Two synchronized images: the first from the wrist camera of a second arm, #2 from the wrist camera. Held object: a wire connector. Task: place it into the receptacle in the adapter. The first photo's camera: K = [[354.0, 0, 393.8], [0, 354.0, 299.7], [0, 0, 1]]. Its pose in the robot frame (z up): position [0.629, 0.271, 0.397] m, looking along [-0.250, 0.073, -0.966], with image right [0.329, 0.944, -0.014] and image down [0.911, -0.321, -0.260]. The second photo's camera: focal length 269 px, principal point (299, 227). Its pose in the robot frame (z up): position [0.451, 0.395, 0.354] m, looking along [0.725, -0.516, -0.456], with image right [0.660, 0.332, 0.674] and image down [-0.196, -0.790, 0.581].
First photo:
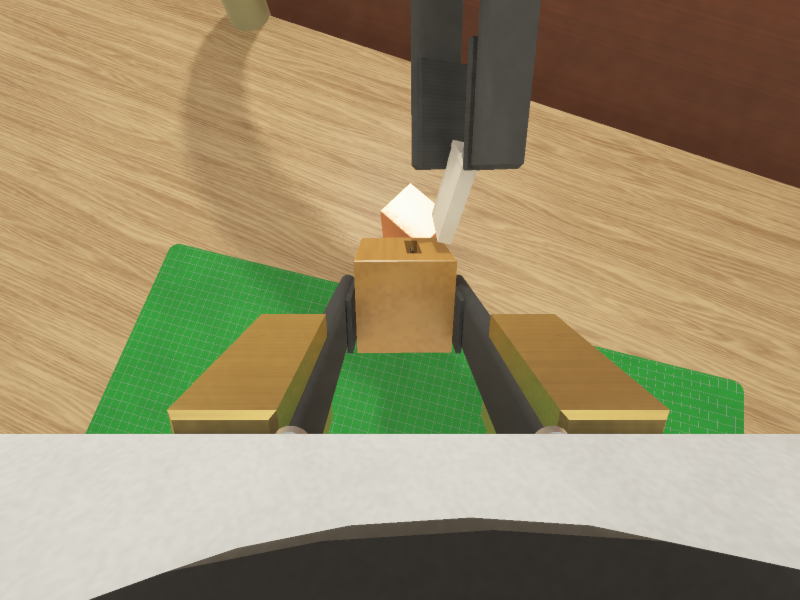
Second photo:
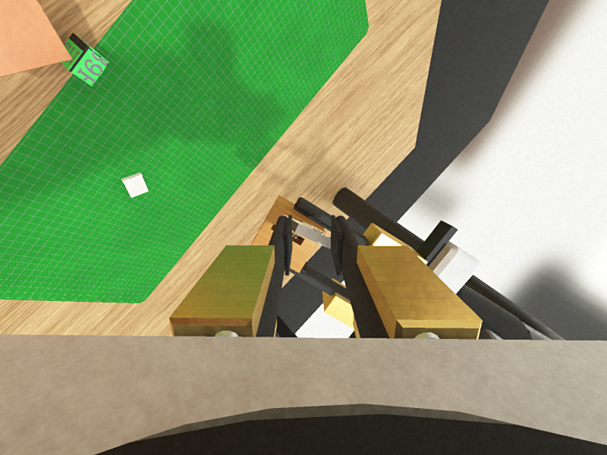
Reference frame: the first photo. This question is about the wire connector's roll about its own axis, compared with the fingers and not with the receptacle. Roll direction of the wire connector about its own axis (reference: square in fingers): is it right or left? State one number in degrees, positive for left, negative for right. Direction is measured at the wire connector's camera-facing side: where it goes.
+29
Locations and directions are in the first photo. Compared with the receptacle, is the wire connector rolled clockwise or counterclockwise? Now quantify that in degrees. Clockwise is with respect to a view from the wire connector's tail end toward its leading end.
counterclockwise, 1 deg
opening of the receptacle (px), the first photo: (412, 246)
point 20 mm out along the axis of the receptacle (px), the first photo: (413, 193)
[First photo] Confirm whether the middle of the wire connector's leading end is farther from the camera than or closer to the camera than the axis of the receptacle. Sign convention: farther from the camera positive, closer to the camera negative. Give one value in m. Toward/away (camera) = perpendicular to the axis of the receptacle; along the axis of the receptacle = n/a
-0.0001
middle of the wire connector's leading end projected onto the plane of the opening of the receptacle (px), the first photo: (439, 247)
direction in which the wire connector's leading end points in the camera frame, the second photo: [-0.35, -0.23, 0.91]
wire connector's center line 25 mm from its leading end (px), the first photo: (461, 164)
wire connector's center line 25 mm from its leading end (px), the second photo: (312, 234)
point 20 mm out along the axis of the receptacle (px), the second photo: (286, 243)
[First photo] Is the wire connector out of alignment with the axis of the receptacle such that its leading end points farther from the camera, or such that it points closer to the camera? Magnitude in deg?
farther, 16 deg
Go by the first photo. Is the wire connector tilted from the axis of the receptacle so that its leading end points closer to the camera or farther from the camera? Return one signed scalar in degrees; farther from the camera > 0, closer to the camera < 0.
+16
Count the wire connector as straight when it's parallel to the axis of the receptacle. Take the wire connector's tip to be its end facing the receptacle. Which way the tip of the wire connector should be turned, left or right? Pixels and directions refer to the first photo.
It should be turned to the right.
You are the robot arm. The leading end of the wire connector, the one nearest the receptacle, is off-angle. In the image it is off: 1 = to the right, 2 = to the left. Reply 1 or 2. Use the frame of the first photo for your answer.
2
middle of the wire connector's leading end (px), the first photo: (440, 228)
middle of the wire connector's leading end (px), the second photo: (297, 224)
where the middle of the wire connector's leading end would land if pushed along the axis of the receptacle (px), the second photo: (297, 222)
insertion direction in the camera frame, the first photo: [0.00, 0.93, 0.36]
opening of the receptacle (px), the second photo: (287, 234)
